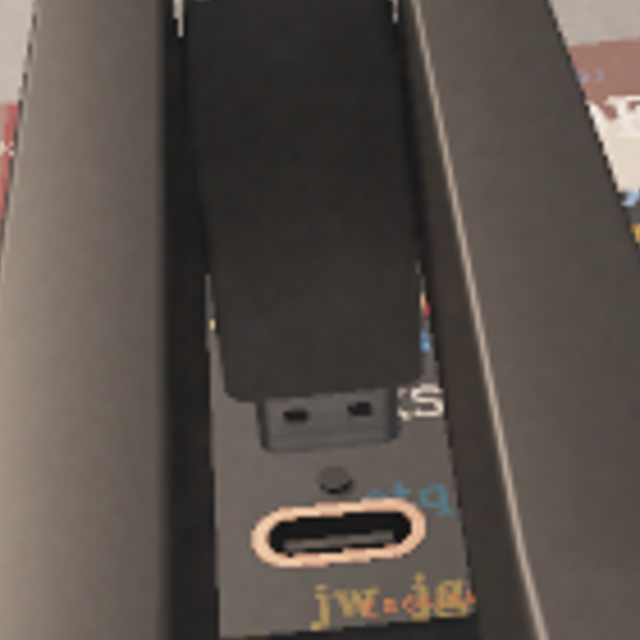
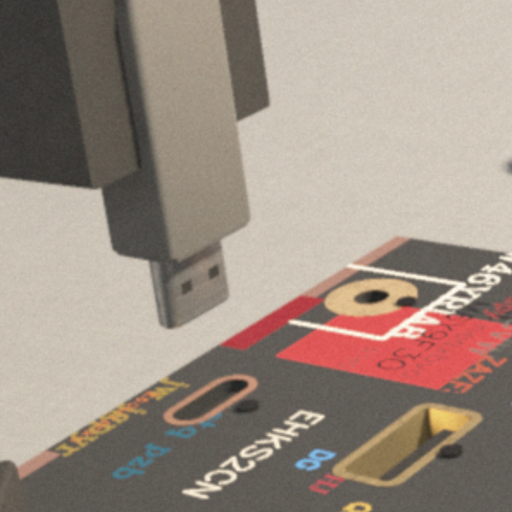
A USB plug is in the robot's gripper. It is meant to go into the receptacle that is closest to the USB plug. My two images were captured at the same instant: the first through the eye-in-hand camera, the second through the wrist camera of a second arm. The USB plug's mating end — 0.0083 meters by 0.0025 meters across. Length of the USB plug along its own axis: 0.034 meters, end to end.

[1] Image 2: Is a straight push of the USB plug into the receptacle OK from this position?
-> Yes. It's lined up and straight, so push it straight in.
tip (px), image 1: [330, 437]
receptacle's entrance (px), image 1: [339, 533]
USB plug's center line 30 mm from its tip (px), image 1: [286, 19]
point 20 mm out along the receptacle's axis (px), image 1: [316, 296]
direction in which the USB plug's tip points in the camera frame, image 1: [0.11, 0.86, 0.49]
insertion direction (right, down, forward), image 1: [0.10, 0.86, 0.49]
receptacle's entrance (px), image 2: [211, 399]
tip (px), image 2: [195, 312]
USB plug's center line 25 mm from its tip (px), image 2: [150, 39]
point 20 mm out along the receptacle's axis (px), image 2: [176, 193]
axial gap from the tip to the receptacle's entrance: 8.8 mm
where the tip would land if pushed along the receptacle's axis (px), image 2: [210, 399]
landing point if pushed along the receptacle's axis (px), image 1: [340, 534]

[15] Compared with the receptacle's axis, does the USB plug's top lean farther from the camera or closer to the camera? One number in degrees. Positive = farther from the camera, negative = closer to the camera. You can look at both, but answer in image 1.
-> 0.0
